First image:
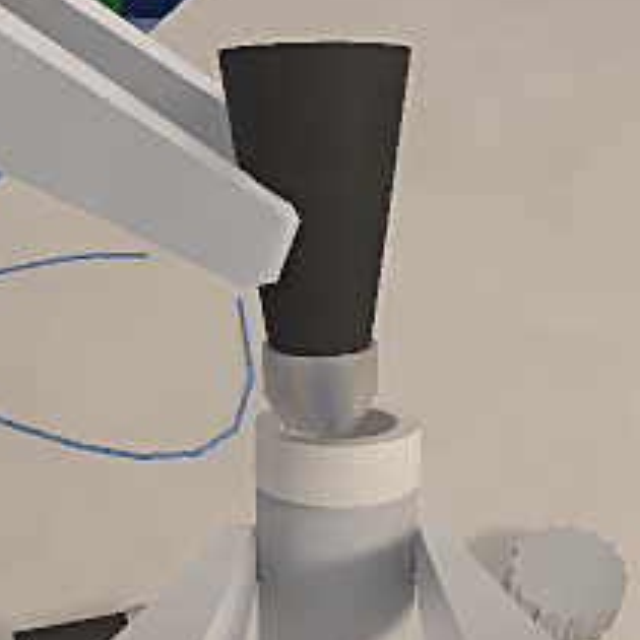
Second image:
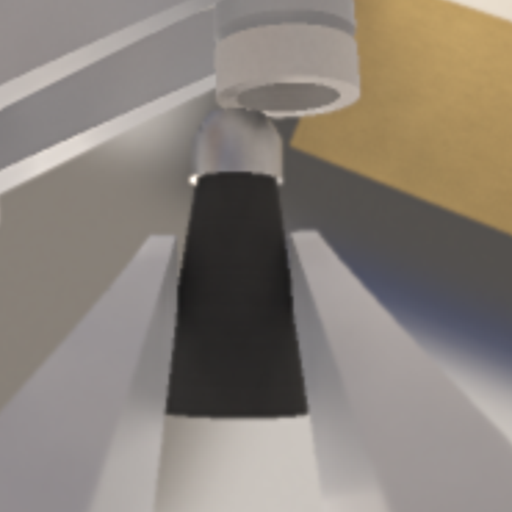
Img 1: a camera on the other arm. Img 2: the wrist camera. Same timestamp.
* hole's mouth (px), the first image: (337, 420)
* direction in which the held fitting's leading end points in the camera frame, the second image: [0.02, -0.97, 0.25]

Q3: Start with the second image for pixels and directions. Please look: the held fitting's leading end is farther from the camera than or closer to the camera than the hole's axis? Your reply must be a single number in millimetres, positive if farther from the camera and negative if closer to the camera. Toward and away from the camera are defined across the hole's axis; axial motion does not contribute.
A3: 1.8

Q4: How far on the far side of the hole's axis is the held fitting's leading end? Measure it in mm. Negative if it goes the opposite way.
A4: 1.8
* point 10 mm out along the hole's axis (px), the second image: (291, 170)
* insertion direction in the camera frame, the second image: [-0.01, -0.97, 0.25]
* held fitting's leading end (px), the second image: (237, 116)
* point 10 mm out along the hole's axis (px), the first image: (338, 336)
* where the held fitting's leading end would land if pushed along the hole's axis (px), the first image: (320, 438)
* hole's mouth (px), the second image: (288, 98)
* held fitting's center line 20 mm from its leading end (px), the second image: (235, 263)

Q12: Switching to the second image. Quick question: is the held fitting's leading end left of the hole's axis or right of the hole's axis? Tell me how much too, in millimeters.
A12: 7.0 mm left
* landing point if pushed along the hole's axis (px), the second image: (236, 103)
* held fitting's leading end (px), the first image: (320, 422)
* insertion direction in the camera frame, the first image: [0.00, 0.97, 0.23]

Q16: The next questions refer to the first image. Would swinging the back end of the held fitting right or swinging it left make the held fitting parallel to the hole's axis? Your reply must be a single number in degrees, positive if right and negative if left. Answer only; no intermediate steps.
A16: 1

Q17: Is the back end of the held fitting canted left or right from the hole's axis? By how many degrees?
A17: 1 degree left
